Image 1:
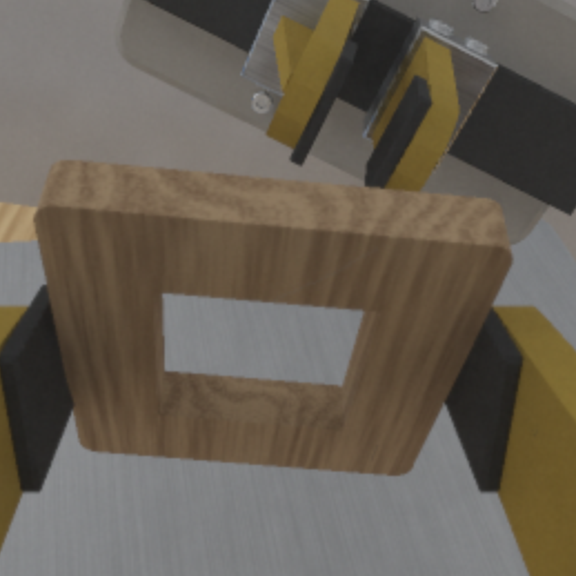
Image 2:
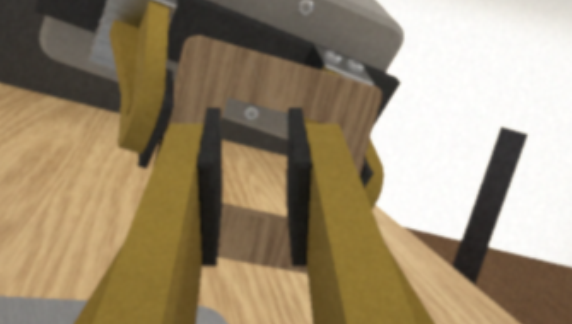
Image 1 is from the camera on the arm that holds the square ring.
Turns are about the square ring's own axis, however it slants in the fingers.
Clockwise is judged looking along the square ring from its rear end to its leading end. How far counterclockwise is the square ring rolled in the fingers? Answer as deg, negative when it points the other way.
-5
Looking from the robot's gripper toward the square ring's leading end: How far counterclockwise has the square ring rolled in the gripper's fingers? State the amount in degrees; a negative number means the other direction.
-5
